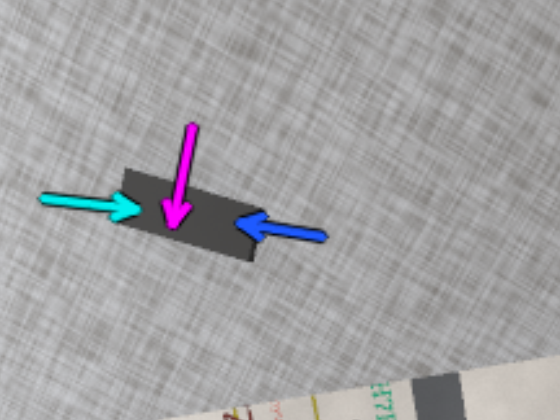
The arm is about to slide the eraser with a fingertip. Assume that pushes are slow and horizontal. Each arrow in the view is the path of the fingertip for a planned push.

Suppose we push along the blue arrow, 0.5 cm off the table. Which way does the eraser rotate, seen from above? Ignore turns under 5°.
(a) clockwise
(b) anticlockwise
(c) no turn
c
